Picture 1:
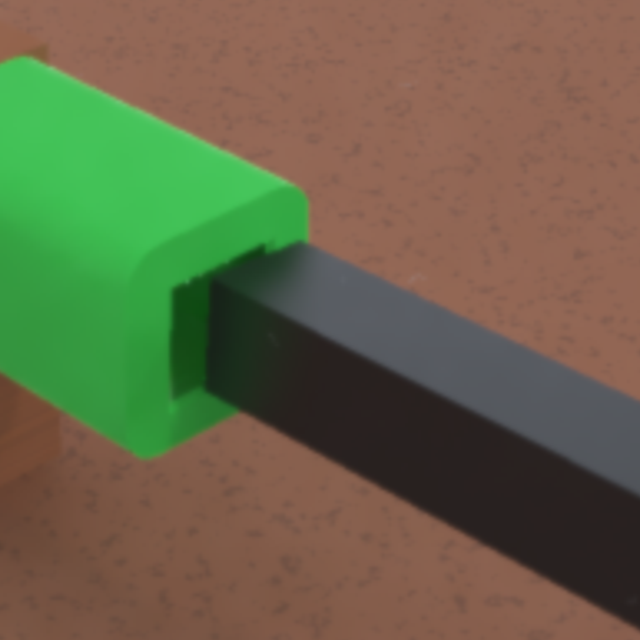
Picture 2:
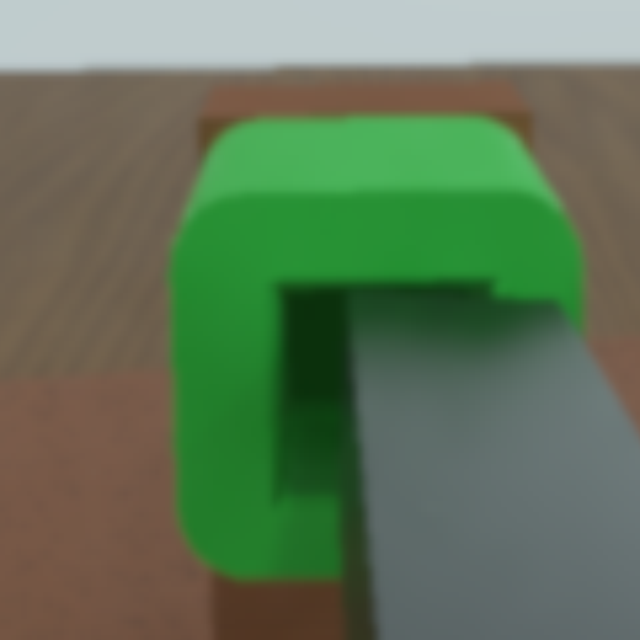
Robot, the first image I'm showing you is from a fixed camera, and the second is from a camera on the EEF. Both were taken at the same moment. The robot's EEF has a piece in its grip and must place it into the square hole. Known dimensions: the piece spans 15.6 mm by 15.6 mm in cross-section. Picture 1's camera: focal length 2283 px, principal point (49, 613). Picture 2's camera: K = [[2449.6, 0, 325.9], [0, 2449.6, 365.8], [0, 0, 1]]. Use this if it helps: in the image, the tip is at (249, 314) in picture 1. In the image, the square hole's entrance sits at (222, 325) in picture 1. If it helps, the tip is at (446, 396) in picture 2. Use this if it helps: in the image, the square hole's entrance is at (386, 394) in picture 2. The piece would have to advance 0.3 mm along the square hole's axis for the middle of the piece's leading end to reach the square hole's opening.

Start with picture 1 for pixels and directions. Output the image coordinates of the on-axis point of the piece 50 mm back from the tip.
(572, 479)
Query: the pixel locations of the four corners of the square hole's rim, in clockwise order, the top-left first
(174, 292), (270, 245), (266, 356), (174, 405)
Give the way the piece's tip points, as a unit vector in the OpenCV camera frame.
[-0.66, -0.44, 0.61]
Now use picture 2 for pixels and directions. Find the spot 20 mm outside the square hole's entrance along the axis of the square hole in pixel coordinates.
(393, 459)
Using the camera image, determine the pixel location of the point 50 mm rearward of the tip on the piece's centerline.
(495, 581)
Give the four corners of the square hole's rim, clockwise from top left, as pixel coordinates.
(278, 291), (493, 288), (493, 496), (282, 499)
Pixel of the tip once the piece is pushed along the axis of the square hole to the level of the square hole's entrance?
(446, 395)
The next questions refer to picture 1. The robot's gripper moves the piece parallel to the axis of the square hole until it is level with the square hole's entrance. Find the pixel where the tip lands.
(248, 313)
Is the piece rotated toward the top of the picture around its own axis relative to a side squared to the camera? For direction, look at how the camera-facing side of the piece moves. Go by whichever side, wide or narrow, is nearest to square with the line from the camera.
no
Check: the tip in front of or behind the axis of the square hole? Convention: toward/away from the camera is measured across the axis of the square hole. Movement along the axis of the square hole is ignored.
behind
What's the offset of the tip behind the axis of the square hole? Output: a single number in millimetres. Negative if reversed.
3.5
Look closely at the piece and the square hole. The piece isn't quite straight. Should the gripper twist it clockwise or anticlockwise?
anticlockwise
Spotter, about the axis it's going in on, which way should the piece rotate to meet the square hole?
Counterclockwise
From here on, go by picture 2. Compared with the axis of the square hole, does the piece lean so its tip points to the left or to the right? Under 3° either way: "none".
none
